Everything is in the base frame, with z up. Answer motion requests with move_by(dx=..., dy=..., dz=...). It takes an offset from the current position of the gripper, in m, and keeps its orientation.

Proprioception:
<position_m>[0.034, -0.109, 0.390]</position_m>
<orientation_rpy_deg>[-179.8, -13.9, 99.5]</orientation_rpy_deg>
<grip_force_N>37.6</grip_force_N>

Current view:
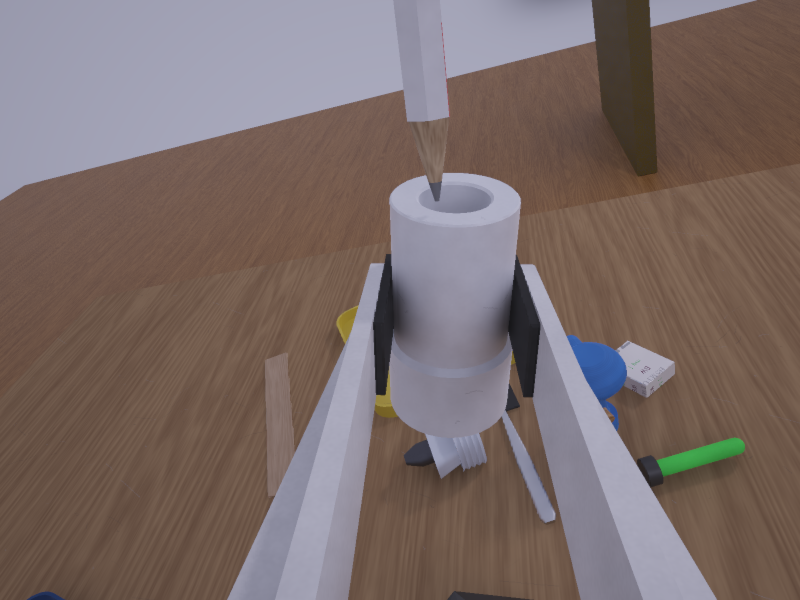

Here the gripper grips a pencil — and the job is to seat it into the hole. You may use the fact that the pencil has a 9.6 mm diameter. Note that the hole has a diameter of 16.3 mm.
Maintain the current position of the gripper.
move_by(dx=0.000, dy=0.000, dz=0.000)
